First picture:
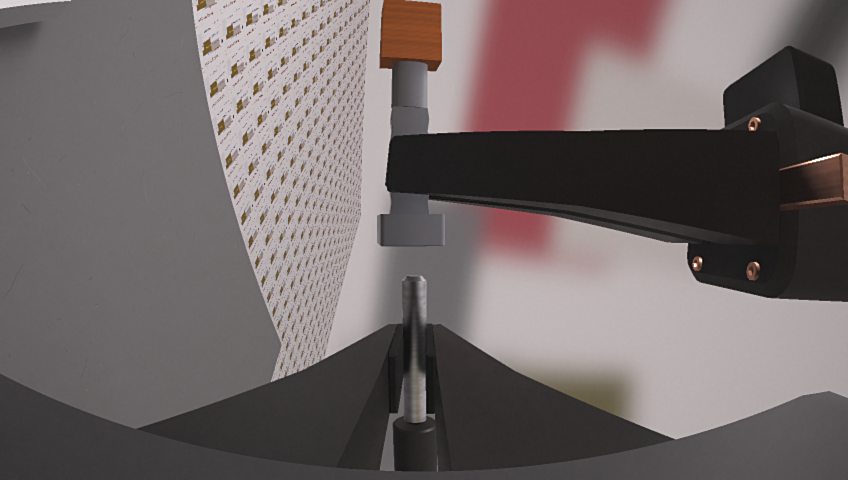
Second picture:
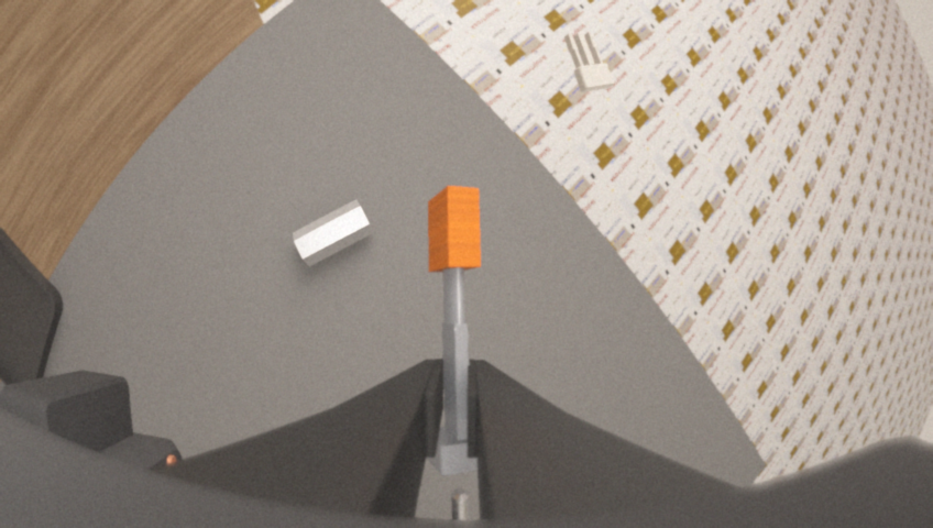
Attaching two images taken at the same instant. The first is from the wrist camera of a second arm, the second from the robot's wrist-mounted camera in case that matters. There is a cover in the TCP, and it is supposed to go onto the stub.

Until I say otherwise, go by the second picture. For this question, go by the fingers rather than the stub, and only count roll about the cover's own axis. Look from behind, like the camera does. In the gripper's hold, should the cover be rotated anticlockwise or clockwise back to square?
It should be rotated clockwise by 21 degrees.
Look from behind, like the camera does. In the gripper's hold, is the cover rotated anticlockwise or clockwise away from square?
It's rotated anticlockwise by 21 degrees.
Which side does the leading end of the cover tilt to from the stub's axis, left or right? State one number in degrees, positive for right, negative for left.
0
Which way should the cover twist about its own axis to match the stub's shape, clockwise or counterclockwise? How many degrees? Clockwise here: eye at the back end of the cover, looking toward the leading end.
11 degrees clockwise
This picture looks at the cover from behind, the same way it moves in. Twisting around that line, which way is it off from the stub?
Counterclockwise.
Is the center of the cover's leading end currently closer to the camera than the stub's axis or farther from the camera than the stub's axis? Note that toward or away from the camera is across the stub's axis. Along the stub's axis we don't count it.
farther
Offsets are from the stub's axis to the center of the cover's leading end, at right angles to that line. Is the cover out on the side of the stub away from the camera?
Yes
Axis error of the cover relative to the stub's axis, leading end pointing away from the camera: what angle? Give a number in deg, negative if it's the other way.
0
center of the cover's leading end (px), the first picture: (409, 245)
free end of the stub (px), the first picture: (414, 275)
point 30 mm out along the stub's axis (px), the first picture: (414, 174)
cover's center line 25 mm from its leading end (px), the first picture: (409, 160)
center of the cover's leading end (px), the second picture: (457, 461)
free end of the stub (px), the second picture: (459, 491)
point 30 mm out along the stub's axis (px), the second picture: (457, 394)
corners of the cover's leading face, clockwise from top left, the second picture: (423, 455), (471, 448), (495, 467), (441, 476)
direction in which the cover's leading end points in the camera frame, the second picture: [0.02, 1.00, -0.09]
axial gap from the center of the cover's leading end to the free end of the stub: 9.1 mm
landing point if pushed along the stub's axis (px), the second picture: (458, 489)
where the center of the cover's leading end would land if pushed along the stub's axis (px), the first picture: (409, 275)
